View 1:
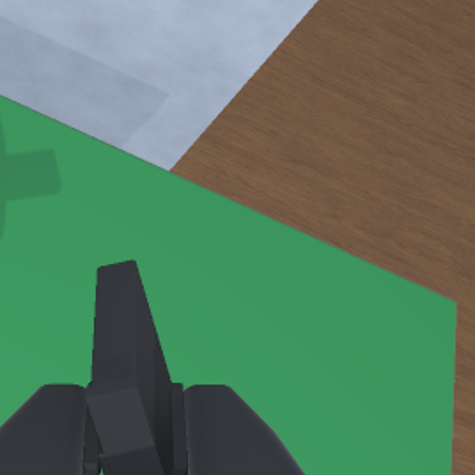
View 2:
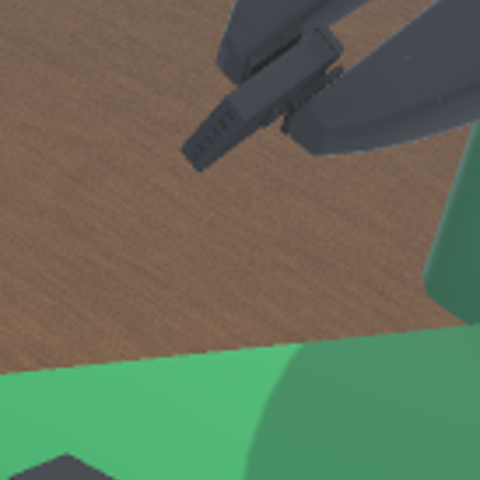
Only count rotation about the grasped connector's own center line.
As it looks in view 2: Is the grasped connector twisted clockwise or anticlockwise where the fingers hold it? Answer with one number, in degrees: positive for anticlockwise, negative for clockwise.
-14

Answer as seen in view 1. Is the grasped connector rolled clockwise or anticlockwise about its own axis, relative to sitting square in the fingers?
anticlockwise

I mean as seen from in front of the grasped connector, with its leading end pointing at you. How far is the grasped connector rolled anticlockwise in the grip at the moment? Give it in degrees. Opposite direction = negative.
-14

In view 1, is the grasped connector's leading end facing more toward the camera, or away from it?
away
